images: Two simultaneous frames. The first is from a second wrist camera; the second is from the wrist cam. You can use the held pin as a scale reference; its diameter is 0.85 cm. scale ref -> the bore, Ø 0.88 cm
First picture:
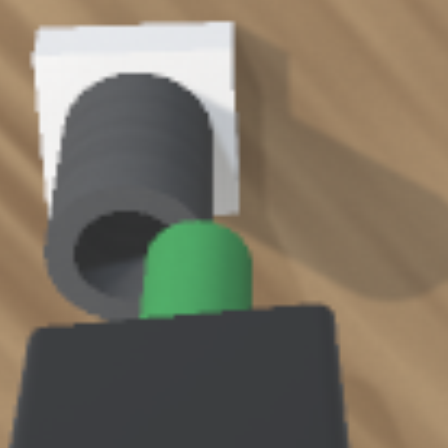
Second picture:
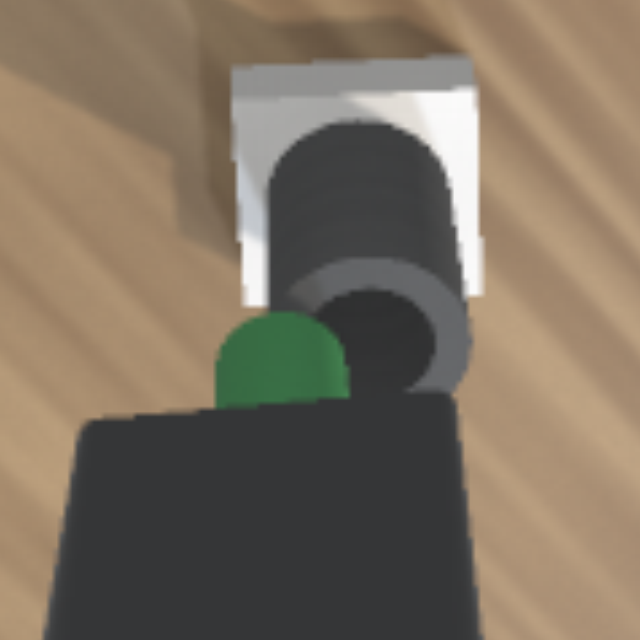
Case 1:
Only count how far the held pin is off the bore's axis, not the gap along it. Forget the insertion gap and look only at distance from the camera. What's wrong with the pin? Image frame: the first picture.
Too close to the camera.

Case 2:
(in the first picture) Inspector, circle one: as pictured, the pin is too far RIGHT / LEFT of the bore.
Right

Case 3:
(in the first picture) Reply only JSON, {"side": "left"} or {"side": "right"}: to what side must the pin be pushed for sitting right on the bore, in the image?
{"side": "left"}

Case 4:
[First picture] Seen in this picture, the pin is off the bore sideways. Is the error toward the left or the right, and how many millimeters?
Toward the right, 5.8 mm
